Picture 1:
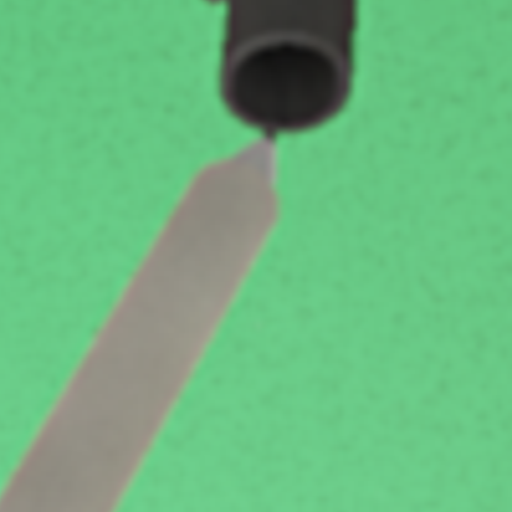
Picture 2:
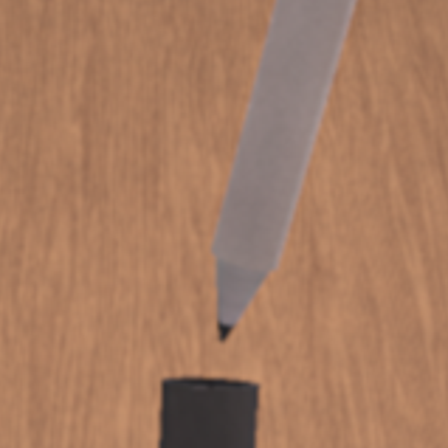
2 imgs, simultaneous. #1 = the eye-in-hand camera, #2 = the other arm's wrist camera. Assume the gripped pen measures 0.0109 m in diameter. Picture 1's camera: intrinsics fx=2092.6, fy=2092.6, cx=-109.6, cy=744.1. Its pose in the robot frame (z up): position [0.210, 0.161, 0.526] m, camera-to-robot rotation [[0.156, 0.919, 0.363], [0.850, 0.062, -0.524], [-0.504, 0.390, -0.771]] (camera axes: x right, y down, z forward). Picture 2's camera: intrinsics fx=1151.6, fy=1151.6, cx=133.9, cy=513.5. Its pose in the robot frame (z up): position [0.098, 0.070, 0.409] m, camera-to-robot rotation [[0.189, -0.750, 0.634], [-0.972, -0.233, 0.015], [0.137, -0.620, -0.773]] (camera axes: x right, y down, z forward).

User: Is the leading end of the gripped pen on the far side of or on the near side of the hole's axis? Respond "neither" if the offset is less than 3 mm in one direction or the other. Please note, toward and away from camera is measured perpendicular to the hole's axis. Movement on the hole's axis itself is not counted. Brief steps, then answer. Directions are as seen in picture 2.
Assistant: Picture 2: leading end at [221, 341], hole at [210, 382]
Picture 1: leading end at [273, 134], hole at [285, 85]
Let g be the gap along the axis, d the offset away from picture 2's camera, and s the offset to the right in picture 2
s ≈ 1.4 mm
In picture 2 it looks 6.7 mm out along the axis: 0.99 g + 0.11 d = 6.7
In picture 1 it looks 5.5 mm out along the axis: 0.68 g + 0.69 d + 0.24 s = 5.5
Solving: g = 6.7 mm, d = 0.9 mm
Answer: neither
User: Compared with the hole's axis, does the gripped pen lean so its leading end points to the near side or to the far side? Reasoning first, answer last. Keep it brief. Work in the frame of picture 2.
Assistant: If it were straight, the gripped pen would be seen about 86° from end-on
It's seen about 71° from end-on
Its rear end leans 86 - 71 = 15° to the near side, so its leading end points to the far side
Answer: Far side
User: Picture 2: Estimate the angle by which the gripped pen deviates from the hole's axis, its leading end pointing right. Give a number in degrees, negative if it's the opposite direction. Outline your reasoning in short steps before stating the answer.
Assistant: Leading end at [221, 341]
30 mm back along its center line: [272, 157]
If it were straight, that would be at [232, 148]
The difference has a component of 39.1 px right
At about 6.52 px/mm, that's 39.1 / 6.52 = 6.0 mm
Its rear end leans asin(6.0 / 30) = 12° that way, so its leading end points left
Answer: -12
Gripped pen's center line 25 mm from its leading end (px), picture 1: [201, 256]
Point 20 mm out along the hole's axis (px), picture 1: [275, 209]
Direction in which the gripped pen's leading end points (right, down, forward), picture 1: [0.42, -0.71, 0.56]
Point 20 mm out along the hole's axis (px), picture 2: [217, 257]
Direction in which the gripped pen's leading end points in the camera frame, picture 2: [-0.22, 0.86, 0.47]
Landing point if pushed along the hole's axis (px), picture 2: [218, 382]
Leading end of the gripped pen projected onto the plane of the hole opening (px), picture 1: [276, 94]
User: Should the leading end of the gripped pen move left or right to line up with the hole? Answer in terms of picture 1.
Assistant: Right
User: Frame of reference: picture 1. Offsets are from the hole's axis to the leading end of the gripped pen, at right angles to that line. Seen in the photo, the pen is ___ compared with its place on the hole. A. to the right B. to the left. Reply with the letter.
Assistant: B
